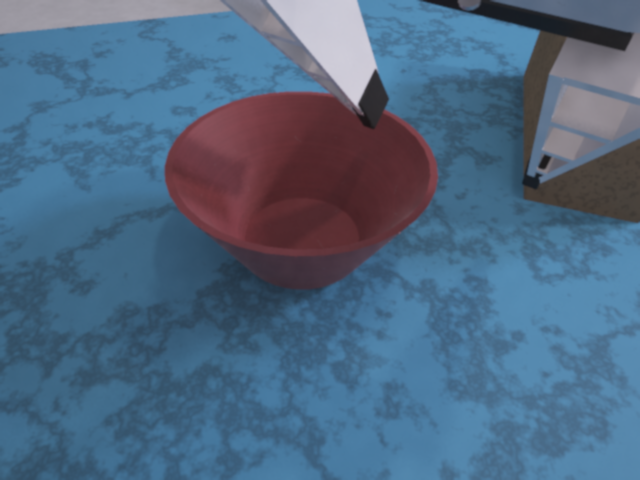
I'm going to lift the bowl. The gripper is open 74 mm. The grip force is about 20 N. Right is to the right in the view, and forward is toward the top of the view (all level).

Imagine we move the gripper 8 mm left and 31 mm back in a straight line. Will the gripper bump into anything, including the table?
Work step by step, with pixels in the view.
Path of the gripper's tip: [451, 138] to [446, 179]
Height above the table: 65 mm to 65 mm
Nothing is in the way.
Answer: No
